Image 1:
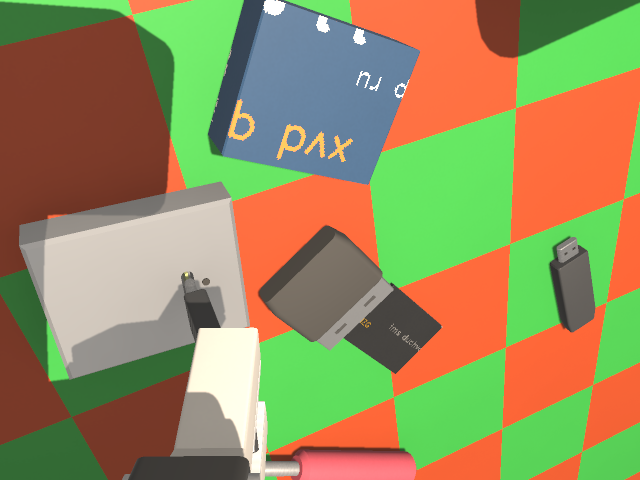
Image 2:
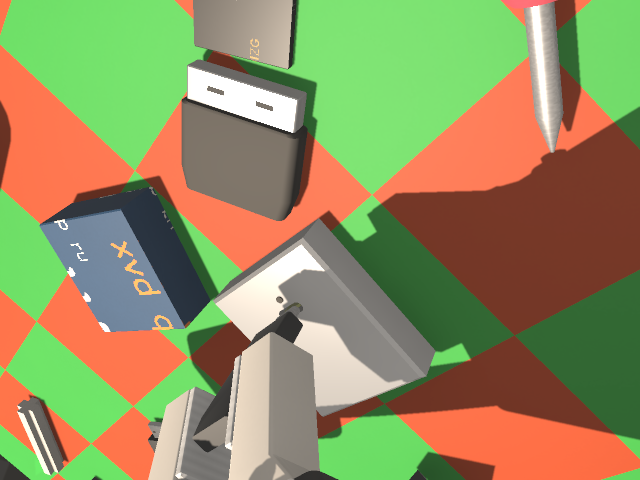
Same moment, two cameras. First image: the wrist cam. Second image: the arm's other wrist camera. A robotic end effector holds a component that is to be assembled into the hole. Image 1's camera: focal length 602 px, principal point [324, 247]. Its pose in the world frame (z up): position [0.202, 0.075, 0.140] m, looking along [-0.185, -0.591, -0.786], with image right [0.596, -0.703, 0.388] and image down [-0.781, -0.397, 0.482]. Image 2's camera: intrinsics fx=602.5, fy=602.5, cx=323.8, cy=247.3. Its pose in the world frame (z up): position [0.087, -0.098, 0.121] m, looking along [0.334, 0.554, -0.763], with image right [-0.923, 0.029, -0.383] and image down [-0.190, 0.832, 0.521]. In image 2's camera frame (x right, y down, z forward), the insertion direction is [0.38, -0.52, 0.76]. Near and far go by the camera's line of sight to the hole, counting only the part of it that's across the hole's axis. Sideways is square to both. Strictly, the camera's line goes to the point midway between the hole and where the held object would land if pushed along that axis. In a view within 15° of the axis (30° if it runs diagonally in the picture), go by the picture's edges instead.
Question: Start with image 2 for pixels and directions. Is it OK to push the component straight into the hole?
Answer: Not yet. Tilt the component's tail end 3° left and 10° away from the camera, pivoting on its tip. Then guide it straight in.
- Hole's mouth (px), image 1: [189, 285]
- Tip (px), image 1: [190, 289]
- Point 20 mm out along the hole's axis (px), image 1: [207, 332]
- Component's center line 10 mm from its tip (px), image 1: [200, 317]
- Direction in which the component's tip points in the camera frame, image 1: [-0.40, -0.62, 0.67]
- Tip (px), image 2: [288, 314]
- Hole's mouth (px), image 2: [290, 311]
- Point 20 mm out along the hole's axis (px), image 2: [255, 361]
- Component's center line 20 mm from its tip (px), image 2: [261, 359]
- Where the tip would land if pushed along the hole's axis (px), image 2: [291, 311]
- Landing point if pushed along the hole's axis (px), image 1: [189, 286]
